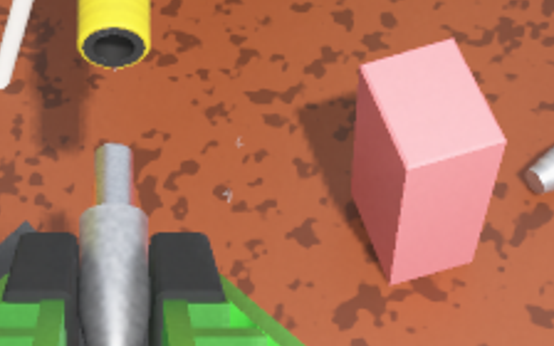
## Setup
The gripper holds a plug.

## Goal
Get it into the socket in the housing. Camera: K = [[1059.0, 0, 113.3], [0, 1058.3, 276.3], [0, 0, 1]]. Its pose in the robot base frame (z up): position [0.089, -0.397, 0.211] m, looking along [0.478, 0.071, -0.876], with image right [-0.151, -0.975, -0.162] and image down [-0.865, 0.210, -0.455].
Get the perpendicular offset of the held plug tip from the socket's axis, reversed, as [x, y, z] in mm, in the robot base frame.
[0.0, 0.0, 0.0]
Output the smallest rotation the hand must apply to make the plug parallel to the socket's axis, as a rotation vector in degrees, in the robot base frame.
[0, 0, 0]
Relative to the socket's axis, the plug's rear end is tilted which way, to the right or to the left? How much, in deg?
0°
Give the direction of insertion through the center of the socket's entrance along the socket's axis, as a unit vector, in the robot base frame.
[0.99, -0.16, 0.03]
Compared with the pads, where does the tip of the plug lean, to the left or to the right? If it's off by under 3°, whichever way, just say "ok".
ok
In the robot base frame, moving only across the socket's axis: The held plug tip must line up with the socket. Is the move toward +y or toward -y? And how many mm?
0.0 mm
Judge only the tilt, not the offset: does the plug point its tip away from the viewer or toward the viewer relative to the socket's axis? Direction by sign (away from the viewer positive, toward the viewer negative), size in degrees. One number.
0
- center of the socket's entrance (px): [113, 47]
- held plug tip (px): [113, 150]
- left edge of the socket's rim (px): [92, 47]
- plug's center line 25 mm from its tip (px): [113, 317]
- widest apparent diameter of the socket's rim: 42 px
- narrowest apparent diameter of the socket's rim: 26 px
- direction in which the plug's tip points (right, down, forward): [0.00, -0.90, 0.43]
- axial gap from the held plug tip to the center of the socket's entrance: 17.4 mm
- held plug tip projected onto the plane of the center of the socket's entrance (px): [113, 47]
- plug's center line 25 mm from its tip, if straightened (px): [113, 317]
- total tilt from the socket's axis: 0°
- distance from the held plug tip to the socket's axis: 0.0 mm
